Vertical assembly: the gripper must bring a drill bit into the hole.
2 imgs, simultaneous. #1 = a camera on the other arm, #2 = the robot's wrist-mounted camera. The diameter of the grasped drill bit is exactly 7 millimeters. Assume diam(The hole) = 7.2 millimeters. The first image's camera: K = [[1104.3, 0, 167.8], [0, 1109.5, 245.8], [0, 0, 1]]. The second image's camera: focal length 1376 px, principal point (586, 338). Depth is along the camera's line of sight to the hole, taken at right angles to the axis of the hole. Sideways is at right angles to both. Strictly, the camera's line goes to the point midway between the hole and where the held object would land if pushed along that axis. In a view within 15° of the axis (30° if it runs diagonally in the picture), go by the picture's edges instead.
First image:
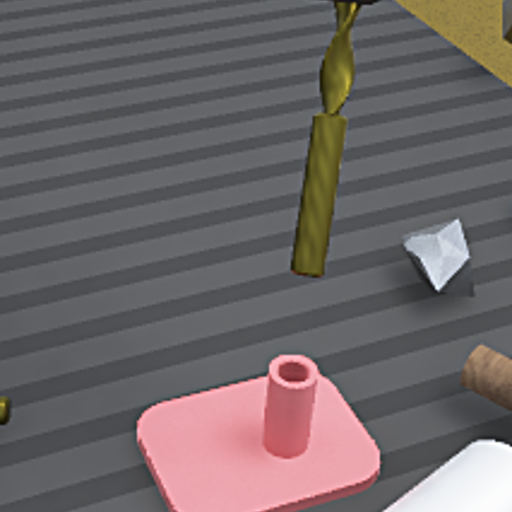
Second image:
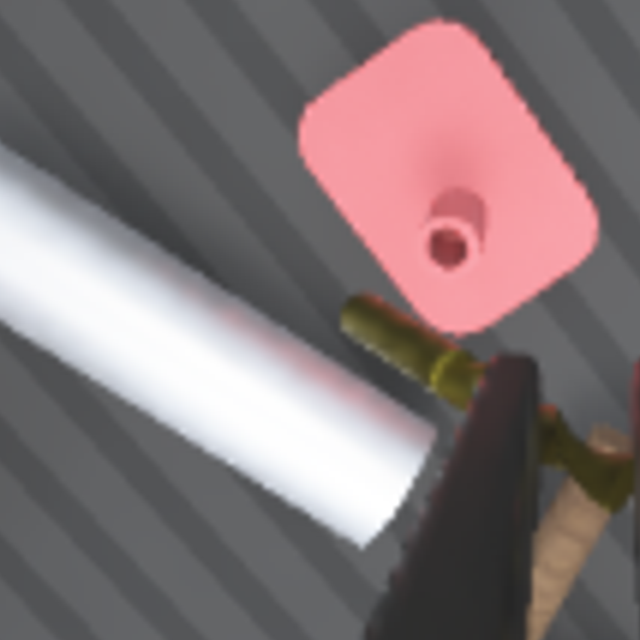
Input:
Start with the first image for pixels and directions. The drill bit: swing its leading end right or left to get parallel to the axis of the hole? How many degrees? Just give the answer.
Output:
Right, 2°
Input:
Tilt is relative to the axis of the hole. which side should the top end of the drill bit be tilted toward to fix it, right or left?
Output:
left
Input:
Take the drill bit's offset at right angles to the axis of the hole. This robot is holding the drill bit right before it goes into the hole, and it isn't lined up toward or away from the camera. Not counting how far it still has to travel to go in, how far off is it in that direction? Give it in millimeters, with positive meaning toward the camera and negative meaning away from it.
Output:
+9.4 mm
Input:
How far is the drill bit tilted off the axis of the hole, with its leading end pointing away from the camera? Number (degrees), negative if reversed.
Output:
-32
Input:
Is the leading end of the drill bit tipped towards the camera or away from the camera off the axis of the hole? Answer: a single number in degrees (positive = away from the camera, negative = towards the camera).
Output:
-32
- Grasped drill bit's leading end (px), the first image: (306, 275)
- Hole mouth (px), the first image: (293, 371)
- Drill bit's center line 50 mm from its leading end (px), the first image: (344, 25)
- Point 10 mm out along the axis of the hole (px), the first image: (297, 337)
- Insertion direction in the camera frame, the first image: [-0.02, 0.80, 0.59]
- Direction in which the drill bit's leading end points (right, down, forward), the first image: [-0.14, 0.99, 0.09]
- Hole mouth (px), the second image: (446, 248)
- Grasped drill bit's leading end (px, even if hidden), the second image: (360, 314)
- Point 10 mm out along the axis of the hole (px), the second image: (441, 263)
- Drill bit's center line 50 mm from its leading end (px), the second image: (524, 419)
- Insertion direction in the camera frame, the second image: [0.00, -0.31, 0.95]
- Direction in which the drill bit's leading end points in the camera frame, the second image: [-0.52, -0.26, 0.81]
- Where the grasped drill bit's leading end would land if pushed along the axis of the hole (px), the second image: (392, 253)
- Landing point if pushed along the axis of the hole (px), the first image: (291, 399)
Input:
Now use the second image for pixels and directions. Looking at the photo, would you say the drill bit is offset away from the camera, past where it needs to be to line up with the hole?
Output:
Yes
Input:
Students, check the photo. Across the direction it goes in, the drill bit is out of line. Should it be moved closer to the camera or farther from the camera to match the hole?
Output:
Closer
